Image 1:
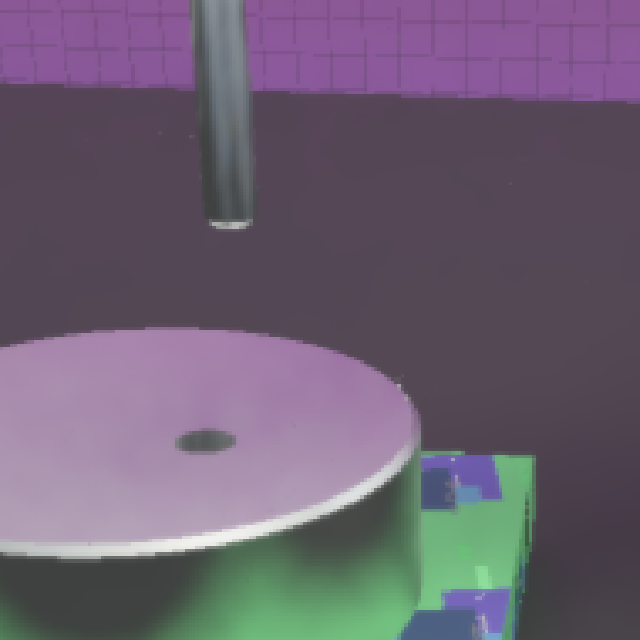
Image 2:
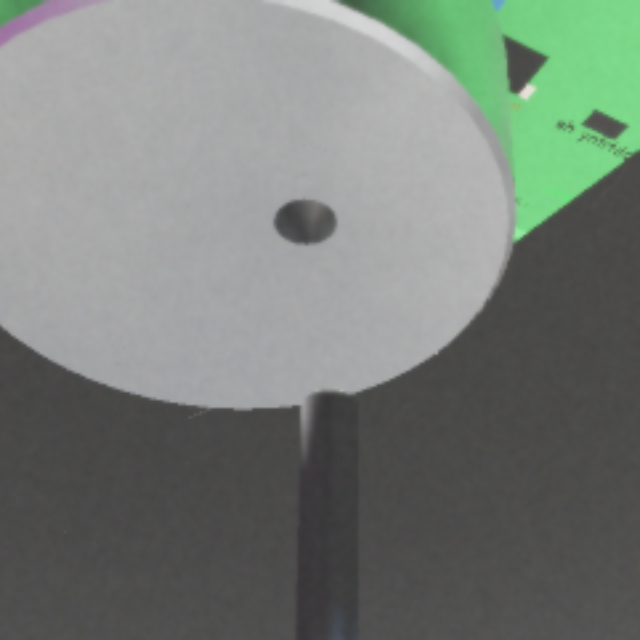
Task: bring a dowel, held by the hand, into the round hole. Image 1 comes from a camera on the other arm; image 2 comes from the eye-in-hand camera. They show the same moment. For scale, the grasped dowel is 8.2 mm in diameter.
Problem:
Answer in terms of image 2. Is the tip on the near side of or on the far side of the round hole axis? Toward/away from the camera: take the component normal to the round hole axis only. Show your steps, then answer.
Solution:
Image 2: tip at (329, 399), round hole at (305, 222)
Image 1: tip at (231, 223), round hole at (205, 441)
Let g be the gap along the axis, d the offset away from image 2's camera, and s the offset to the right in image 2
s ≈ 4.1 mm
In image 2 it looks 23.1 mm out along the axis: 0.75 g + 0.67 d - 0.01 s = 23.1
In image 1 it looks 32.4 mm out along the axis: 0.93 g - 0.14 d - 0.35 s = 32.4
Solving: g = 35.6 mm, d = -5.3 mm
So: Near side
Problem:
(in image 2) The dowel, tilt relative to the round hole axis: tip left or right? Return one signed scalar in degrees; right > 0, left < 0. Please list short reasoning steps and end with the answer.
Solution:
Tip at (329, 399)
30 mm back along its center line: (327, 596)
If it were straight, that would be at (327, 596)
The difference has a component of 0.2 px left
At about 7.63 px/mm, that's 0.2 / 7.63 = 0.0 mm
Its tail end leans asin(0.0 / 30) = 0° that way
So: 0
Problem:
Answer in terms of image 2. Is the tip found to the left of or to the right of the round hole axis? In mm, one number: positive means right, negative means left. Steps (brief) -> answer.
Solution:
Tip at (329, 399), round hole at (305, 222)
Gap along the axis ≈ 35.7 mm
Pushed straight in, it lands at (332, 198)
Its miss has a component of 26.1 px right
Scale that way ≈ 6.43 px/mm
Offset = 26.1 / 6.43 = 4.1 mm
So: +4.1
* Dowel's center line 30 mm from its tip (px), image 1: (217, 16)
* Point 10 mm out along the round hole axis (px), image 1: (200, 382)
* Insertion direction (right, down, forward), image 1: [0.00, 0.87, 0.49]
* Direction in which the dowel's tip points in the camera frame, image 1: [0.01, 0.87, 0.49]
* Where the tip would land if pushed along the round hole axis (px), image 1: (245, 443)
